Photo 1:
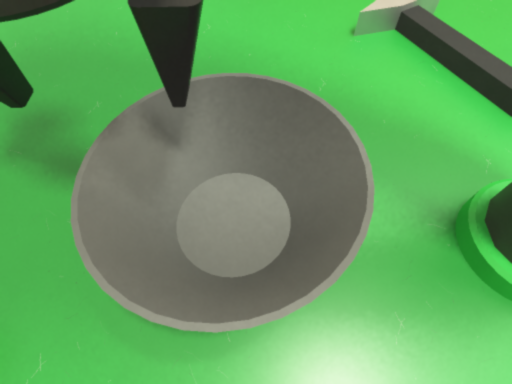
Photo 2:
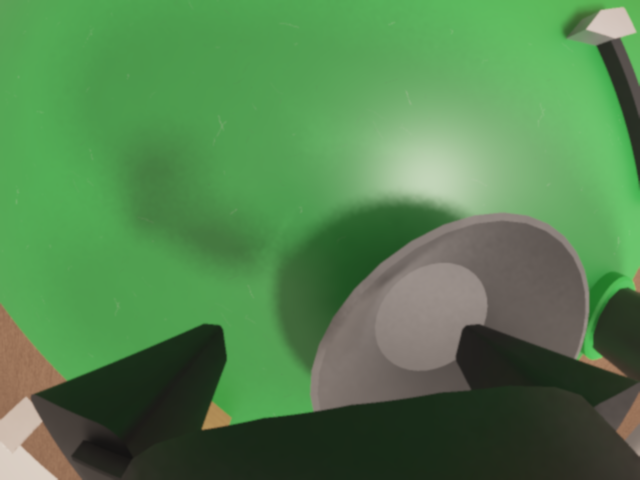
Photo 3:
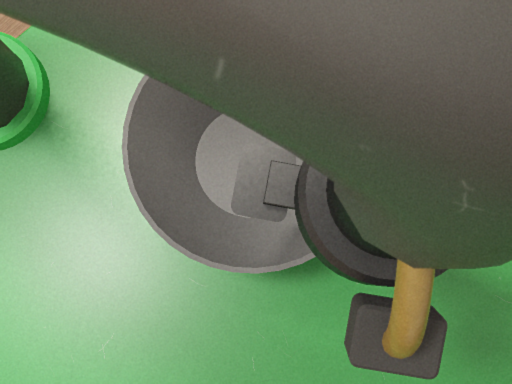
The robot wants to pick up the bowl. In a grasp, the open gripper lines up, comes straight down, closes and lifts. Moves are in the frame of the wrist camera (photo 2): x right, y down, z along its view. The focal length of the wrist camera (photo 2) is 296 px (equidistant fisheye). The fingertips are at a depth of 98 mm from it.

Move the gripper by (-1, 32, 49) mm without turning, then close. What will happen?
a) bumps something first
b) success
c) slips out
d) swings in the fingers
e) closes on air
d

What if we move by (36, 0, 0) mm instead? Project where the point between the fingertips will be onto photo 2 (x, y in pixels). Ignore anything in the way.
(442, 343)

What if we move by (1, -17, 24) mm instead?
(344, 289)

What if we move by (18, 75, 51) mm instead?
(366, 430)

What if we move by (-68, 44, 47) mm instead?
(214, 385)

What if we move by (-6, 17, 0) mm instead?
(327, 390)

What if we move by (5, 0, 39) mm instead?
(350, 319)

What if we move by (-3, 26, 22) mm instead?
(334, 383)
